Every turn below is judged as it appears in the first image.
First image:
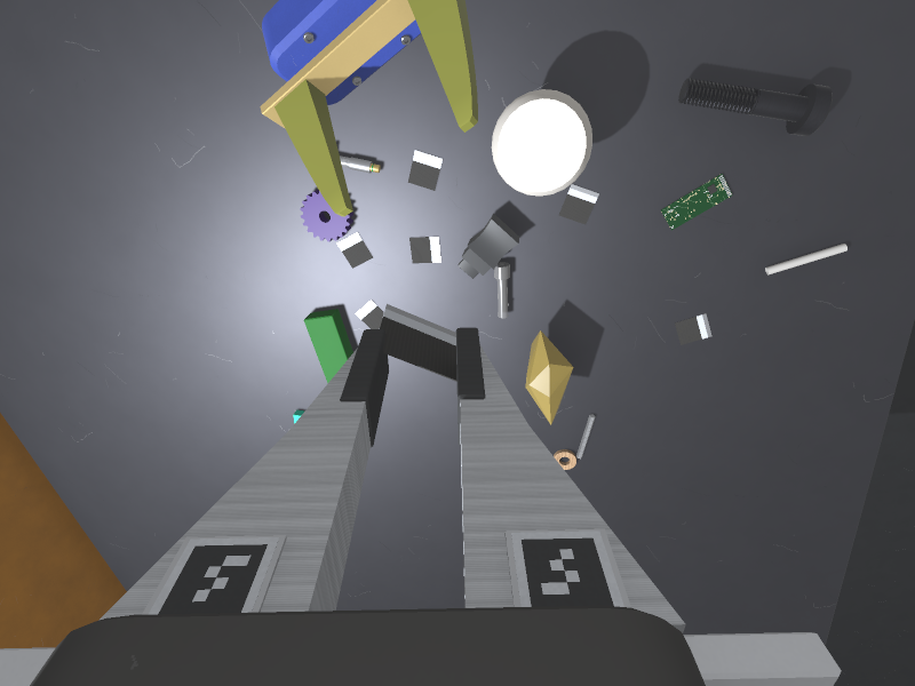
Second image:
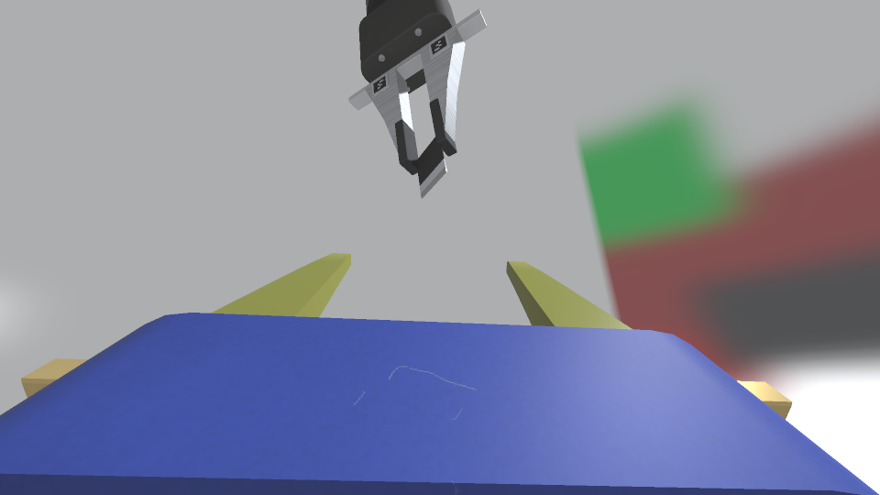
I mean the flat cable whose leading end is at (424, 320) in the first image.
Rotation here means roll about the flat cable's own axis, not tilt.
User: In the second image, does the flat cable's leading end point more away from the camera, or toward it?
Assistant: toward
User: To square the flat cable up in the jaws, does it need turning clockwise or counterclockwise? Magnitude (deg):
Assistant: counterclockwise, 26.1°
